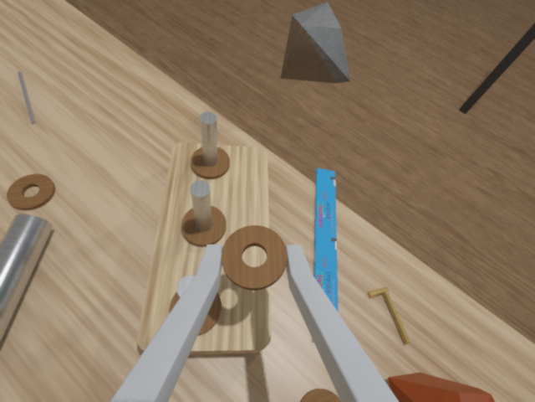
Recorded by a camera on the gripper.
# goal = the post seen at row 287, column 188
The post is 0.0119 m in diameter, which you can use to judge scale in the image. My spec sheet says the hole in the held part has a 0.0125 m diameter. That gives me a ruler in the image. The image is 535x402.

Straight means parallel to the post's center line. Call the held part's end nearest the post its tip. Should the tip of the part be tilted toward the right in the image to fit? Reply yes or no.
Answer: no

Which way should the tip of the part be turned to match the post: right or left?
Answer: Left

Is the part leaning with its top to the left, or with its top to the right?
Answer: Top to the left

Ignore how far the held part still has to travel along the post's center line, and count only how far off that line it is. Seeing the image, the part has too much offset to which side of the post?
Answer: The right

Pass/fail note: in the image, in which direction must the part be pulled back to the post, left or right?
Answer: Left

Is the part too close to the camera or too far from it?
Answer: Too far
